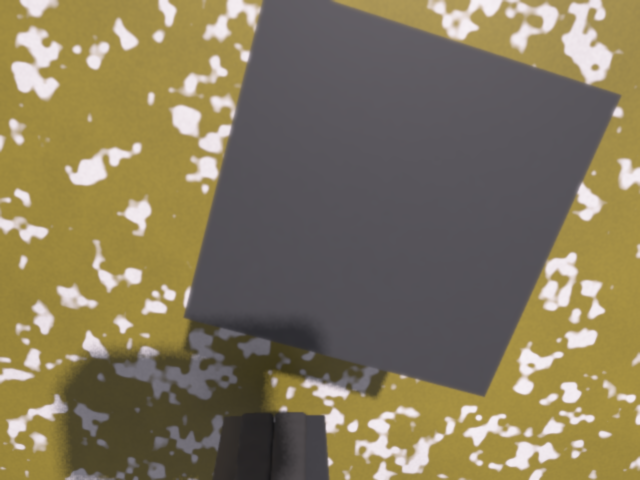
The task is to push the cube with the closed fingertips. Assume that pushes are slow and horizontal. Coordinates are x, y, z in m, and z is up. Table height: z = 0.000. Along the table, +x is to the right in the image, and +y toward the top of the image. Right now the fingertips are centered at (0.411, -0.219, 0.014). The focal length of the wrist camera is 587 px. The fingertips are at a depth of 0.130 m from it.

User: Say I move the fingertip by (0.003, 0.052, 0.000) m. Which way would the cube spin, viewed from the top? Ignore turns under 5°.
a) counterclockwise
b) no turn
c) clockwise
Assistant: c
